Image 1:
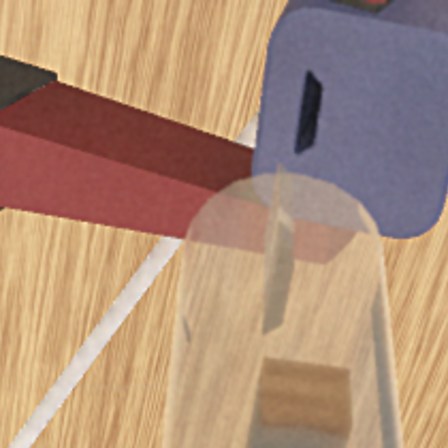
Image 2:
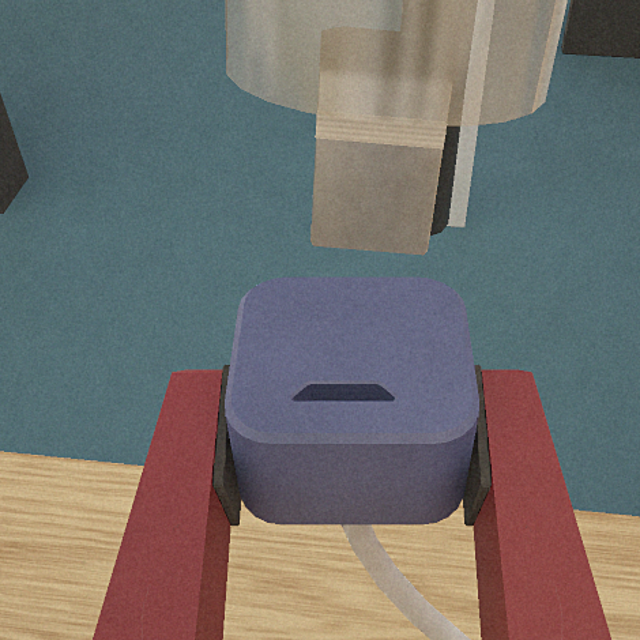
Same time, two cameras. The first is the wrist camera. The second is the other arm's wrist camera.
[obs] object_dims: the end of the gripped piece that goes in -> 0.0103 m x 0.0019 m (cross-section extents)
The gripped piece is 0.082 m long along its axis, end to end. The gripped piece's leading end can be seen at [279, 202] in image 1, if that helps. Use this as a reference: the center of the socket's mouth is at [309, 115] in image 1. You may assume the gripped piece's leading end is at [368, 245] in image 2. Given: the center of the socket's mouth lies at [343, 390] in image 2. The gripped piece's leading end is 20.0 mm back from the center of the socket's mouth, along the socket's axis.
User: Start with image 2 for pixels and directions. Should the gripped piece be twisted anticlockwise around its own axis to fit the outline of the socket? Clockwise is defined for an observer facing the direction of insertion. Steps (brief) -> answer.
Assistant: Across its tip, its midline runs from [315, 241] to [422, 250]
Matched to the socket, that would run from [314, 242] to [422, 249]
So it's rolled about 2° clockwise
So: Yes

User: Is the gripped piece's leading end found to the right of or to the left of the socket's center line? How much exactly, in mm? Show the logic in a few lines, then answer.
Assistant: Tip at [368, 245], socket at [343, 390]
Gap along the axis ≈ 20.0 mm
Pushed straight in, it lands at [366, 391]
Its miss has a component of 22.1 px to the right
Scale that way ≈ 9.36 px/mm
Offset = 22.1 / 9.36 = 2.4 mm
So: 2.4 mm right

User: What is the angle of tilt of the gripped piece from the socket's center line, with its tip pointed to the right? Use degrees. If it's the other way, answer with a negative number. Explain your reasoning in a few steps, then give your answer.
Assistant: Tip at [368, 245]
20 mm back along its center line: [392, 9]
If it were straight, that would be at [373, 25]
The difference has a component of 20.6 px to the right
At about 13.81 px/mm, that's 20.6 / 13.81 = 1.5 mm
Its rear end leans asin(1.5 / 20) = 4° that way, so its tip points to the left
So: -4

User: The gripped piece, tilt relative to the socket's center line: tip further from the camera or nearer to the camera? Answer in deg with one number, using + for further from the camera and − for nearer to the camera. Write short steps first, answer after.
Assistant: If it were straight, the gripped piece would be seen about 51° from end-on
It's seen about 61° from end-on
Its rear end leans 61 - 51 = 10° further from the camera, so its tip points nearer to the camera
So: -10

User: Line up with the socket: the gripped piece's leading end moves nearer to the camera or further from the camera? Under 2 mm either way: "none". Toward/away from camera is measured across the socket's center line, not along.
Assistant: none
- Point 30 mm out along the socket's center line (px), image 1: [267, 222]
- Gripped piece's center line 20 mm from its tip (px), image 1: [279, 305]
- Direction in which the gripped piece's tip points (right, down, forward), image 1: [0.00, -0.71, 0.70]
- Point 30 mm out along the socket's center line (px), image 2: [341, 147]
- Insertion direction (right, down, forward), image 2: [0.00, 0.70, 0.72]
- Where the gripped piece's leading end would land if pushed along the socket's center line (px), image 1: [305, 133]
